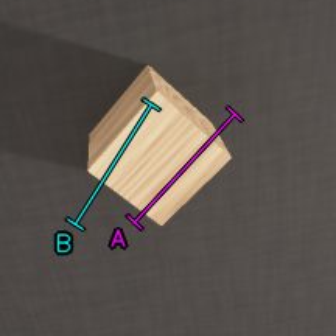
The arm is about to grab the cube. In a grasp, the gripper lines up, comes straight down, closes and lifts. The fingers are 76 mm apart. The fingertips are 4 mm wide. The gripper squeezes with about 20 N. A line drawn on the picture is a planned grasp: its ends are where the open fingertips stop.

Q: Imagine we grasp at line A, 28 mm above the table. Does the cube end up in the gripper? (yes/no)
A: yes
